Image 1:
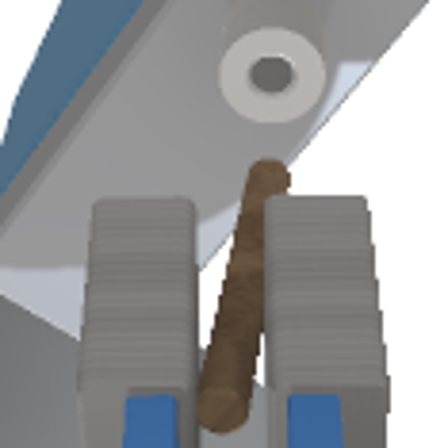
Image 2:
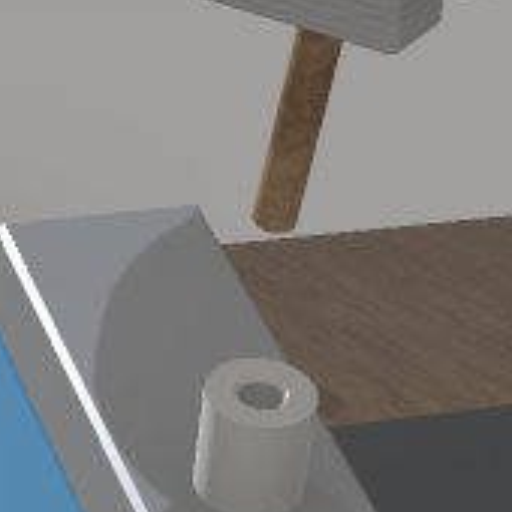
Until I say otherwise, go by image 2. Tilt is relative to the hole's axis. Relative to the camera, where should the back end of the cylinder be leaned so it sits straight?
Toward the camera
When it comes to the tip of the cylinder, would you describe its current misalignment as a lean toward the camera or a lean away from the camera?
Toward
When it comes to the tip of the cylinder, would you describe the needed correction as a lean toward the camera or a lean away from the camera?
Away
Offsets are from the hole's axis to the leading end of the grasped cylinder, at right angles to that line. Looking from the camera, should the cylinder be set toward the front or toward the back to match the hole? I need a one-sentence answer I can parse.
It should be set toward the front.
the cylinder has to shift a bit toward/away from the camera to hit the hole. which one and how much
toward, 0.8 mm
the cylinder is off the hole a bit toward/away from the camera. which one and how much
away, 0.8 mm
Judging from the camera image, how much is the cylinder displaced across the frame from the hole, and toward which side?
1.3 mm toward the left
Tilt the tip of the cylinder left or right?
Right
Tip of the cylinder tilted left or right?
Left
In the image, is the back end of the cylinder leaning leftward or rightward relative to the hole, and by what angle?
Rightward, 5.5°
